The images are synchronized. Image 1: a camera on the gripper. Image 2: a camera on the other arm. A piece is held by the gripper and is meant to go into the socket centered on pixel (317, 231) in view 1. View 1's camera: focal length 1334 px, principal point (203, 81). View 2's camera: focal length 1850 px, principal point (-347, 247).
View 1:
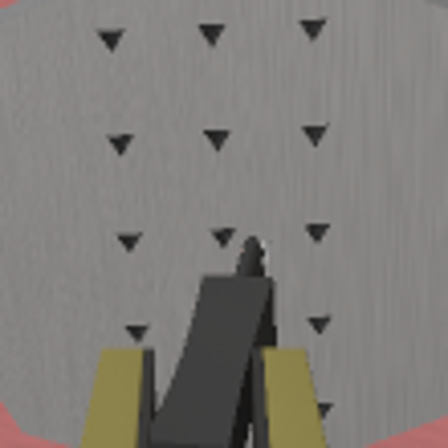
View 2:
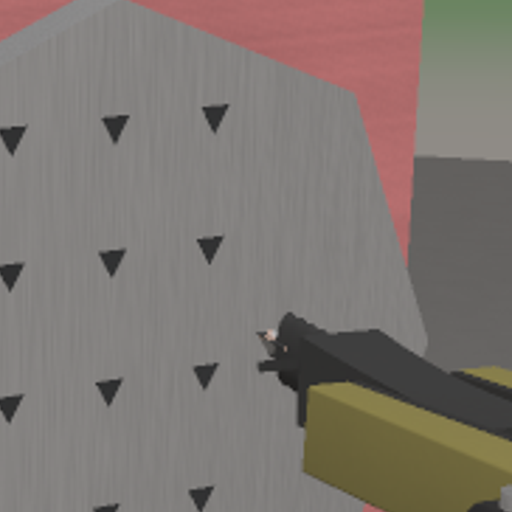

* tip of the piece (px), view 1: (258, 247)
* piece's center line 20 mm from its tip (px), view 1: (237, 319)
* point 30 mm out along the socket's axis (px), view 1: (331, 326)
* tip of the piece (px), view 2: (270, 339)
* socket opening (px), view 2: (205, 373)
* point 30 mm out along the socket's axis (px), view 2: (339, 432)
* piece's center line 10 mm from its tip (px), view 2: (307, 360)
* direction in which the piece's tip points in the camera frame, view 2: [-0.16, -0.22, 0.96]
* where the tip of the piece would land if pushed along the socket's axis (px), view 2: (145, 290)
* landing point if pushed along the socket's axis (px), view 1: (252, 163)
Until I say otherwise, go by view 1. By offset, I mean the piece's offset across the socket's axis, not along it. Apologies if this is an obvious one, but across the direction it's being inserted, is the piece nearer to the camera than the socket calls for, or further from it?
nearer
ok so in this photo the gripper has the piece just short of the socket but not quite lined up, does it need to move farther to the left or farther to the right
farther to the right
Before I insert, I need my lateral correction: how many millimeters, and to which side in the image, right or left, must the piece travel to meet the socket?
10.2 mm, right
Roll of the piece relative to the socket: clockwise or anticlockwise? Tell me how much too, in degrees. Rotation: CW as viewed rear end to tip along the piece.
0 deg
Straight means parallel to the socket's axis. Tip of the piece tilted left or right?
Right
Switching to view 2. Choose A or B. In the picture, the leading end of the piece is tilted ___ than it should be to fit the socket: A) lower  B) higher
B
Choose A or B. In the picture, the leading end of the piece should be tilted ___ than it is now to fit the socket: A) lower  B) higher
A
